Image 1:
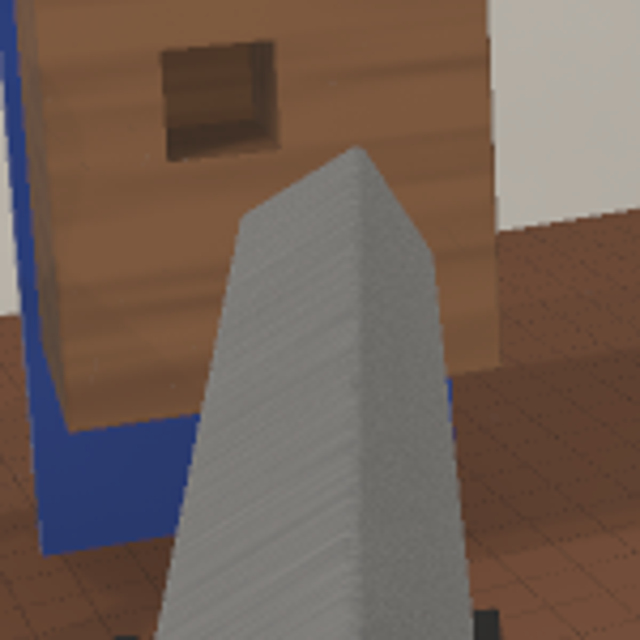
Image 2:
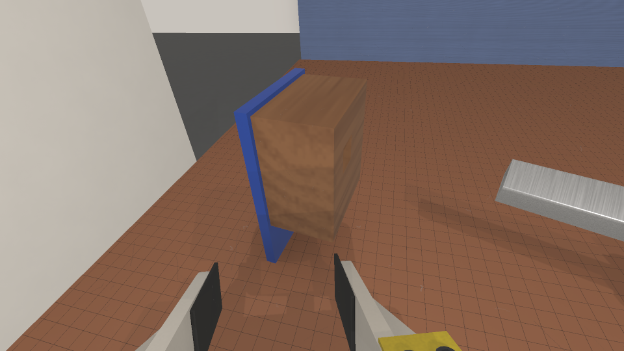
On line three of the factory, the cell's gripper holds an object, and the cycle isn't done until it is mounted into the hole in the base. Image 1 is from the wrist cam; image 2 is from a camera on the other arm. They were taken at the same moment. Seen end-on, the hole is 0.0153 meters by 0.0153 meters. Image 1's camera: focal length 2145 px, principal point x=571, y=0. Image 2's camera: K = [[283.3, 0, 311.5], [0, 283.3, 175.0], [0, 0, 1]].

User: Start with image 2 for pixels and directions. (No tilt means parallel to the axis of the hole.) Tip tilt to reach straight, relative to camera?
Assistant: 11° toward the camera.

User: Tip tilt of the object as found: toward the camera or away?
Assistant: As found, the tip is tilted 11° away from the camera.

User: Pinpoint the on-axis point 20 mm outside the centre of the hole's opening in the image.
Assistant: x=386, y=160

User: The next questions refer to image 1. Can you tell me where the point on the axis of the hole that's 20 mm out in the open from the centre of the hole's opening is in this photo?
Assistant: x=248, y=133

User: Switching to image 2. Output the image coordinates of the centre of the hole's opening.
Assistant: x=347, y=154

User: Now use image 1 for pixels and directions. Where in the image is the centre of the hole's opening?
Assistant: x=221, y=100

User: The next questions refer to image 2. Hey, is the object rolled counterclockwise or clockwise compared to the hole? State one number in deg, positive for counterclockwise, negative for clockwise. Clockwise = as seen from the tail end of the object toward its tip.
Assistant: 29

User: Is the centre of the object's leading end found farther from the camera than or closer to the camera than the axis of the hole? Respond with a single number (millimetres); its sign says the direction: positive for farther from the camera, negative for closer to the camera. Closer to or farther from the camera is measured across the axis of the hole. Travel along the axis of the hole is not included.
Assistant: -0.1

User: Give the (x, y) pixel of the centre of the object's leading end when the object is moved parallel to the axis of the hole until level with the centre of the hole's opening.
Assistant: x=347, y=154

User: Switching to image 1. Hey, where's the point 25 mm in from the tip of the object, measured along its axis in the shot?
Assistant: x=334, y=317

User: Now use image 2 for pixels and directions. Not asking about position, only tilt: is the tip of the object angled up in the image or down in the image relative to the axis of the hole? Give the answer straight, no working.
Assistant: Up

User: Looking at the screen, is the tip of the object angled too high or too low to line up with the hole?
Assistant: Too high

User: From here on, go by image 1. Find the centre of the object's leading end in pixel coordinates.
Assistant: x=337, y=240

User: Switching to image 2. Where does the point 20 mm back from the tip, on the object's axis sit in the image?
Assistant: x=559, y=196

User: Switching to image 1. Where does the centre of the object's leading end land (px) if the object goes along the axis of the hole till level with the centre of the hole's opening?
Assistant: x=220, y=101

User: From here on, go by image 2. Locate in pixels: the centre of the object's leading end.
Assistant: x=503, y=180

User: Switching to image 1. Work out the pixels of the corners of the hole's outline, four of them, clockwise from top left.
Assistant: x=160, y=50, x=274, y=39, x=280, y=150, x=167, y=162
